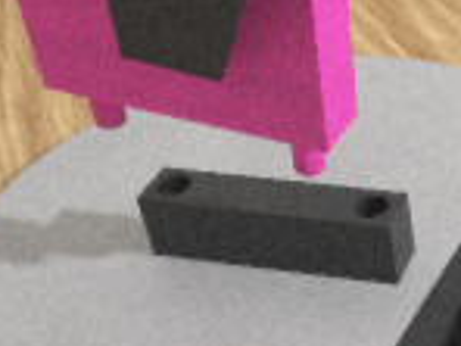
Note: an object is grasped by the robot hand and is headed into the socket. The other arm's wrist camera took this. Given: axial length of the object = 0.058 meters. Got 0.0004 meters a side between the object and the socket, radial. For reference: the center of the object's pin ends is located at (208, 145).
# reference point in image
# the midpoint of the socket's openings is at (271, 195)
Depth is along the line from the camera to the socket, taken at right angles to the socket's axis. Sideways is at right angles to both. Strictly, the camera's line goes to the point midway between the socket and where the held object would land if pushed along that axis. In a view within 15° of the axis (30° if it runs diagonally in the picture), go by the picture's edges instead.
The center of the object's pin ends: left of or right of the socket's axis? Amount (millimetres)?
left, 8.2 mm
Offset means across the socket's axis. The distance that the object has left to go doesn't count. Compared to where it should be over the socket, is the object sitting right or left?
left
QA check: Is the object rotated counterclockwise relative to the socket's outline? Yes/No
No
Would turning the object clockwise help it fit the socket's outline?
No.
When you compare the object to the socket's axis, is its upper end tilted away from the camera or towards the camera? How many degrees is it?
towards, 4°
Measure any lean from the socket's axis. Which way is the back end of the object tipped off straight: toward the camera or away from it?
The back end is tipped toward the camera.
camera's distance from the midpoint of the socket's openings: 18.4 cm
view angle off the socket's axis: 55°
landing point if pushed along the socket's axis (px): (224, 202)
